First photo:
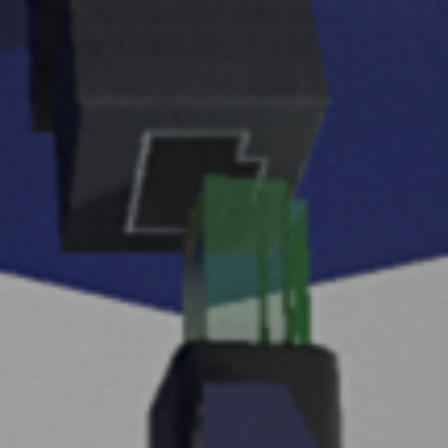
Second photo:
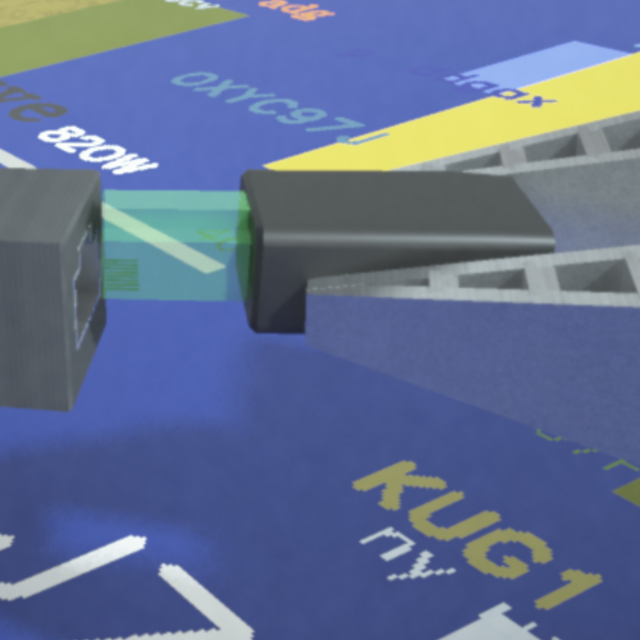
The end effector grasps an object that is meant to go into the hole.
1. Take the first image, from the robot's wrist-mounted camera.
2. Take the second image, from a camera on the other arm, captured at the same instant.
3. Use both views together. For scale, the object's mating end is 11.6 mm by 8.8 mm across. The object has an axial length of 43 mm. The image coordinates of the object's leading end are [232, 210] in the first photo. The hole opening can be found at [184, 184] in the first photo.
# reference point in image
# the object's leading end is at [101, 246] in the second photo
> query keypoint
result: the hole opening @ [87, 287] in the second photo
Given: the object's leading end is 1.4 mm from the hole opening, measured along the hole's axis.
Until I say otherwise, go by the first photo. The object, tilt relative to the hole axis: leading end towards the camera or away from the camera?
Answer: towards

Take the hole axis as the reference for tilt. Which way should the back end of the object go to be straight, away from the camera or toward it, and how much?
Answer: Toward the camera, 10 degrees.

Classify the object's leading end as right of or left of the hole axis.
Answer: right

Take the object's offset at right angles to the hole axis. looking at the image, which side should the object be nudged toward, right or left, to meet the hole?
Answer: left

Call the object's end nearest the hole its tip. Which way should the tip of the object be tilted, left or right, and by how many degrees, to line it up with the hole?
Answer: Left, 6 degrees

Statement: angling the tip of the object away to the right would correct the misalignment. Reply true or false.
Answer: false

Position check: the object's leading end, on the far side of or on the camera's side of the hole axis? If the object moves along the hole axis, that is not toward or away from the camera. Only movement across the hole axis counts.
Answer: far side
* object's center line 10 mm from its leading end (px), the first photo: [234, 321]
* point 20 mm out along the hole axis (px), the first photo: [209, 395]
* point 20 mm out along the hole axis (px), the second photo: [280, 297]
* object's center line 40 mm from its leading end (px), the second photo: [493, 252]
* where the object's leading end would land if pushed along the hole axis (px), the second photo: [88, 245]
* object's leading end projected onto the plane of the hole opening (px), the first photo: [230, 197]

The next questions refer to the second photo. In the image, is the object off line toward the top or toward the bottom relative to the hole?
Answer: Toward the top

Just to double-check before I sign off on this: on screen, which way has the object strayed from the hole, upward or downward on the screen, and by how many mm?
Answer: Upward, 4.4 mm

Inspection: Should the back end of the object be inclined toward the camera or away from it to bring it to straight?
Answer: The back end should be inclined 11° toward the camera.

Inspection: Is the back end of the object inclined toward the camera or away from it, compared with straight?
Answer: The back end is inclined 11° away from the camera.
